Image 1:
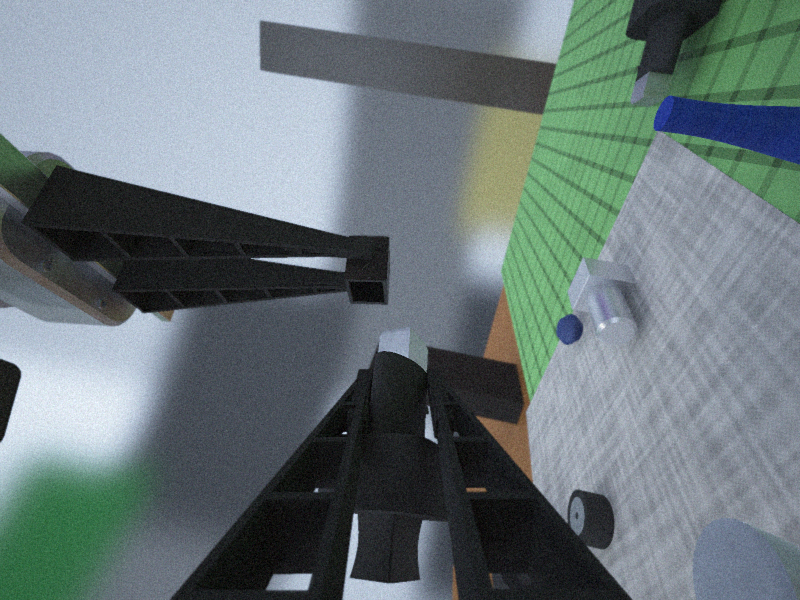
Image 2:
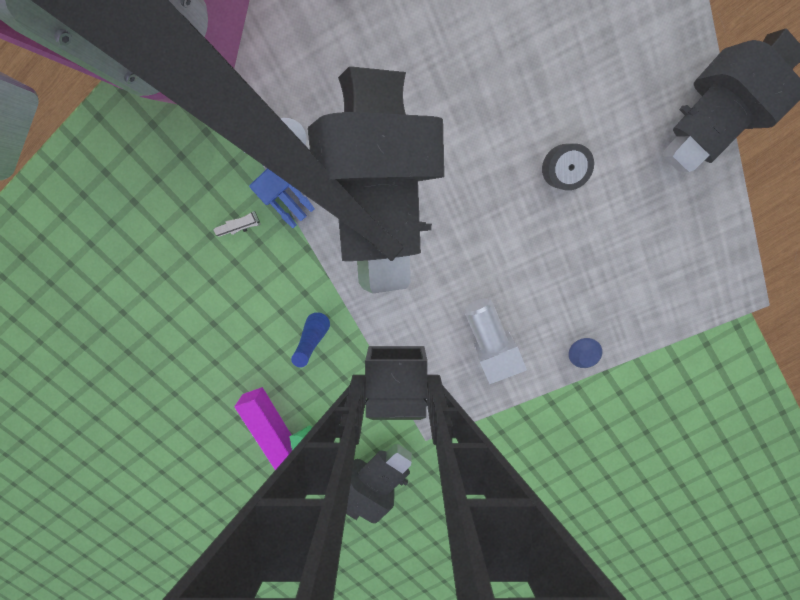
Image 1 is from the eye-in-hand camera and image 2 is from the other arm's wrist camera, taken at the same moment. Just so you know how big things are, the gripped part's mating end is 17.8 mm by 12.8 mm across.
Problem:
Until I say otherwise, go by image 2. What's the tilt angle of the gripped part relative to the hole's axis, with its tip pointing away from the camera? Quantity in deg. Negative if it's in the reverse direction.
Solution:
2
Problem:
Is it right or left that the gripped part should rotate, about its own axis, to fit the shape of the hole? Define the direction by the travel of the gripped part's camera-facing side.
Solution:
left
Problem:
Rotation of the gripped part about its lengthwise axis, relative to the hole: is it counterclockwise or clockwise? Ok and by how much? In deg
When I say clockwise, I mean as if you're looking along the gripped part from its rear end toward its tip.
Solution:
counterclockwise, 26 degrees
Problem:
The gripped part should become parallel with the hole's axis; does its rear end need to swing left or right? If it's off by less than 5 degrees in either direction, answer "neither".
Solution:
neither
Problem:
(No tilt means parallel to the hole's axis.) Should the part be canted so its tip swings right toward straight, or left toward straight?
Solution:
Left
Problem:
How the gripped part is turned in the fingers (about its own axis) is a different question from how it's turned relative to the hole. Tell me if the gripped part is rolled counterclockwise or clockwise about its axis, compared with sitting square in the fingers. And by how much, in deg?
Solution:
counterclockwise, 25 degrees
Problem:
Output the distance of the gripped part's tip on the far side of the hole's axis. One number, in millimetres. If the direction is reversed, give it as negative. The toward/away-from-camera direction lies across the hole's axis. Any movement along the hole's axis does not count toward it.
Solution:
17.2
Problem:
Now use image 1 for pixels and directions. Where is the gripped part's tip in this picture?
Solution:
[405, 336]
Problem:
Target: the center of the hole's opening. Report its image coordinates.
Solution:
[367, 292]
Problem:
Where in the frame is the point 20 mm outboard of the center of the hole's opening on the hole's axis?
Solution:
[363, 335]
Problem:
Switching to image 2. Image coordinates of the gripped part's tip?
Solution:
[384, 288]
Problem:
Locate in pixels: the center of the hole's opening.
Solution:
[396, 353]
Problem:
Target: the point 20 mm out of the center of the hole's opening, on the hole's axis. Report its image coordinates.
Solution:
[396, 301]
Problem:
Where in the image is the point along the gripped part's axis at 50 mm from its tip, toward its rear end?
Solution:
[377, 161]
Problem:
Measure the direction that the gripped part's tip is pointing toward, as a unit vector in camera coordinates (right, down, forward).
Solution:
[0.05, 0.97, 0.23]
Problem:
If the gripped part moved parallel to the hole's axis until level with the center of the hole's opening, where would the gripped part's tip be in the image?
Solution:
[384, 340]
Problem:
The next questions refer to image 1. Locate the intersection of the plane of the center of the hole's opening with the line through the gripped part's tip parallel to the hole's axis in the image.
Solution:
[406, 288]
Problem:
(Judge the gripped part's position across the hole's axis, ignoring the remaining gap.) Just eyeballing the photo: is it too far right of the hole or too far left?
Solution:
It's too far right.
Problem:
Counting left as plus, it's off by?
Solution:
-16.8 mm
